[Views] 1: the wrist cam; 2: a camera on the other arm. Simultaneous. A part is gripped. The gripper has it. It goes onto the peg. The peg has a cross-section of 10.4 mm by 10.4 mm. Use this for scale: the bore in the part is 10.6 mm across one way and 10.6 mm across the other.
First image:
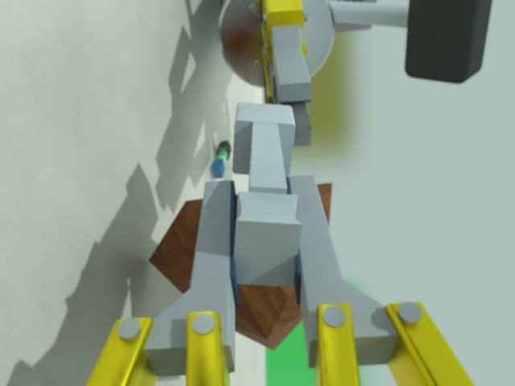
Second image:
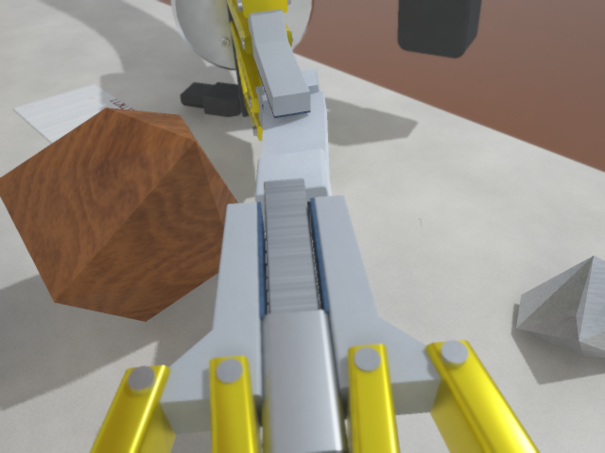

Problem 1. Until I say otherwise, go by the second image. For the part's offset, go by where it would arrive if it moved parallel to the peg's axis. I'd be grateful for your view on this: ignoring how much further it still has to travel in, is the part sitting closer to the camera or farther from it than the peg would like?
farther
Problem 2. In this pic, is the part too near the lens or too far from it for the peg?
Too far
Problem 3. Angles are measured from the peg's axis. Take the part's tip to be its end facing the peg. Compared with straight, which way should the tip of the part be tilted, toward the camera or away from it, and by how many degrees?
Away from the camera, 2°
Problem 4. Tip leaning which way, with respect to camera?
Toward the camera.
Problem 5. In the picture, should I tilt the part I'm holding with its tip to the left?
No
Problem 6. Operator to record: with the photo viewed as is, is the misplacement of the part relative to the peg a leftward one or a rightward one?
Rightward
